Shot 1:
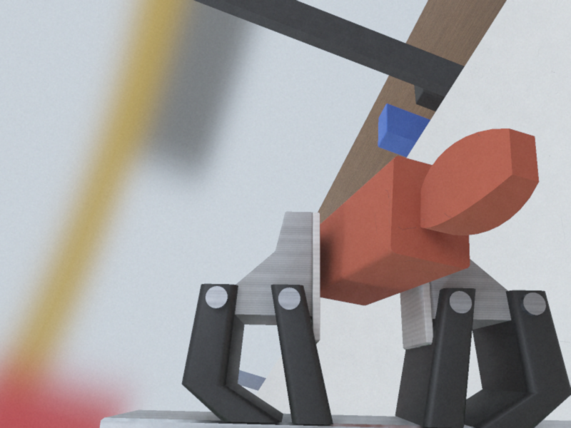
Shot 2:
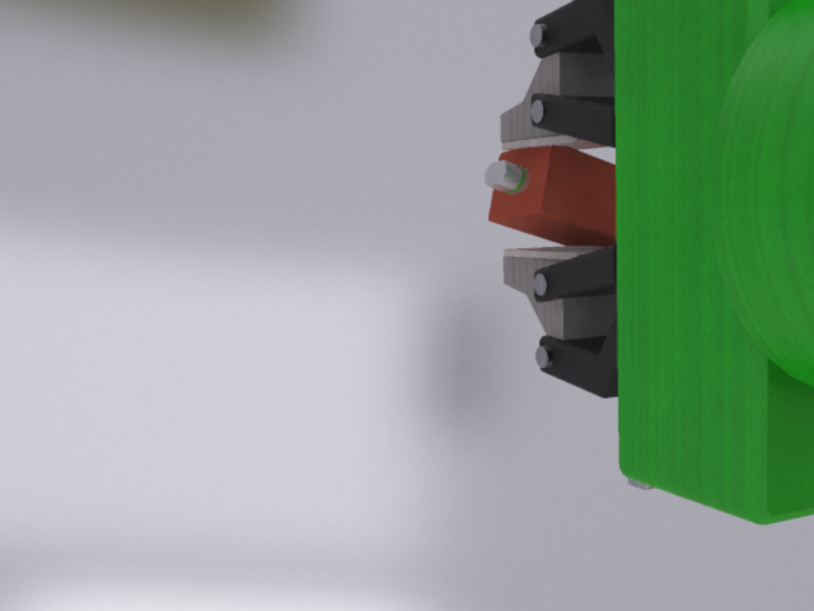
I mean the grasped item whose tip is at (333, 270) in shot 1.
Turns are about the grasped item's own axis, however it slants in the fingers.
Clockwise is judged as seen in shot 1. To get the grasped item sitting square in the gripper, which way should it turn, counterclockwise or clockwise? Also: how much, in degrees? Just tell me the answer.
counterclockwise, 5.8 degrees

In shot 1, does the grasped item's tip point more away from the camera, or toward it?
away
